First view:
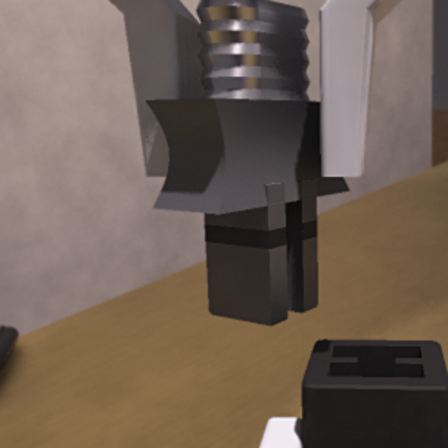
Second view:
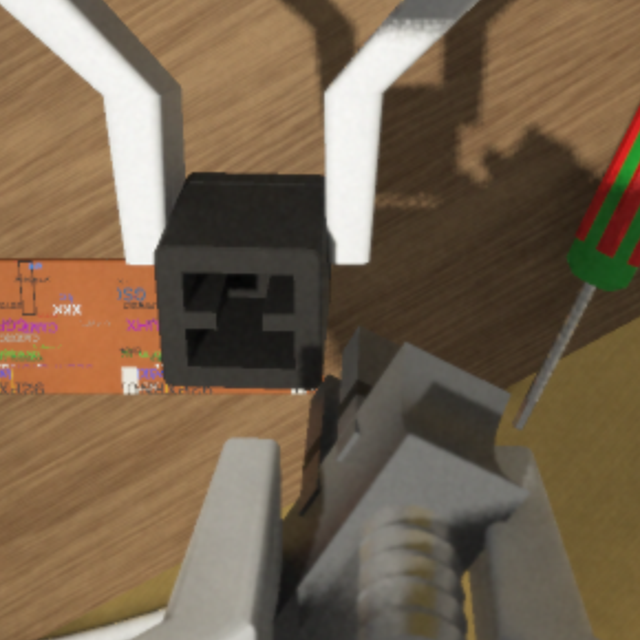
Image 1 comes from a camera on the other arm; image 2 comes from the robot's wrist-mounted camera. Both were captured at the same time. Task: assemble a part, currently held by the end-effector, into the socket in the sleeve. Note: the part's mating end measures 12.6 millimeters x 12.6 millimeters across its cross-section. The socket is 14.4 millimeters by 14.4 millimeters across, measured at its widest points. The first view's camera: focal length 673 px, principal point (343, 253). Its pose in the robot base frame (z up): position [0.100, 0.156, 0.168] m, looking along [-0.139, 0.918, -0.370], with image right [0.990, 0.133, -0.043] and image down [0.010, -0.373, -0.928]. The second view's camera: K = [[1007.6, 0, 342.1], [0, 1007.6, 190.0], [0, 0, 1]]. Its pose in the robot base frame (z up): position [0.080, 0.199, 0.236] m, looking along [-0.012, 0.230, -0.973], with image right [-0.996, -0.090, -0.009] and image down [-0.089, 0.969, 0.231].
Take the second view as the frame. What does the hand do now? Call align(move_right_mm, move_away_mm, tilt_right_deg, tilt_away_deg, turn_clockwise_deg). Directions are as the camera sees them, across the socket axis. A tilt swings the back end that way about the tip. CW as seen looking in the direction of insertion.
align(-18.6, -2.2, 0, 1, -28)
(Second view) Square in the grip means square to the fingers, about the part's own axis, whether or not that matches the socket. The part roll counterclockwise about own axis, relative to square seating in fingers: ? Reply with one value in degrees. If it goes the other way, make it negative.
-28
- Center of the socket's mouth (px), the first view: (376, 360)
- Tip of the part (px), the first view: (264, 311)
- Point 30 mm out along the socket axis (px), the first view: (377, 167)
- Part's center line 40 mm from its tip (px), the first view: (256, 55)
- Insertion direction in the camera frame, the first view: [0.01, 0.98, 0.18]
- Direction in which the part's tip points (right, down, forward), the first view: [0.01, 0.98, 0.20]
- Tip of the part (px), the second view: (378, 382)
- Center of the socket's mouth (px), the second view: (239, 321)
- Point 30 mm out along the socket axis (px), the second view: (202, 477)
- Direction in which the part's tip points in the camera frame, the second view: [0.04, -0.41, 0.91]
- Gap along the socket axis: 7 mm
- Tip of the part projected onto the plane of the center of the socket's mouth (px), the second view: (378, 352)
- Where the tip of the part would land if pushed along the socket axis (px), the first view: (265, 350)
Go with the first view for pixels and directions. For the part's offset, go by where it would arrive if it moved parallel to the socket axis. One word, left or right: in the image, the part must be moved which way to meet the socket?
right
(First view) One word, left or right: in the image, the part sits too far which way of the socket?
left
